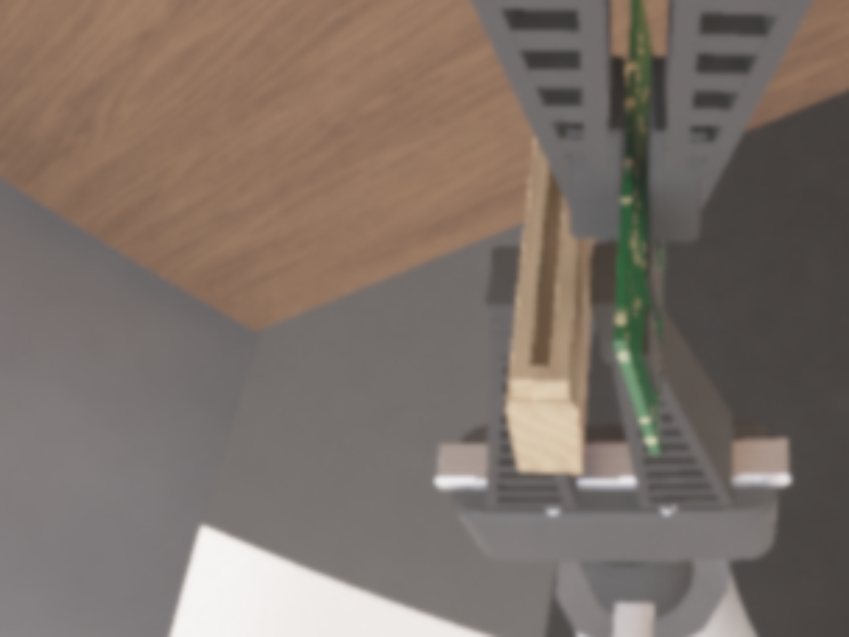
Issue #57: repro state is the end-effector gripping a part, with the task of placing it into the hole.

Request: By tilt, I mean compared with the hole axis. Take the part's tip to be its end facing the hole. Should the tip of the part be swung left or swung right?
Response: It should be swung left.
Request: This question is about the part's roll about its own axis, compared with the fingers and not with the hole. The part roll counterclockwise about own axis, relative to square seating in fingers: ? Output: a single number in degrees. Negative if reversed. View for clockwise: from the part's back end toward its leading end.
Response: -1
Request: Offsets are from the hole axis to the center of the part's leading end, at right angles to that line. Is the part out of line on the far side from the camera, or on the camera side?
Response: On the camera side, 18.5 mm.
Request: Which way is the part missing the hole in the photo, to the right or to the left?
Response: It's missing it to the right.
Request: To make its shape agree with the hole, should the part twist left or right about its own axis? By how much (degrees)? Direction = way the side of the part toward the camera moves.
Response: 1° right
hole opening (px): (555, 193)
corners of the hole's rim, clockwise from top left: (560, 58), (574, 58), (550, 363), (532, 363)
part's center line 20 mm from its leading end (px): (644, 203)
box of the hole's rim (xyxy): [532, 58, 574, 363]
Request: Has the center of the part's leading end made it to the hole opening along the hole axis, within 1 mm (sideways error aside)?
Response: yes
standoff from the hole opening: 0.4 mm
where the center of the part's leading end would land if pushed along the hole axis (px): (659, 270)
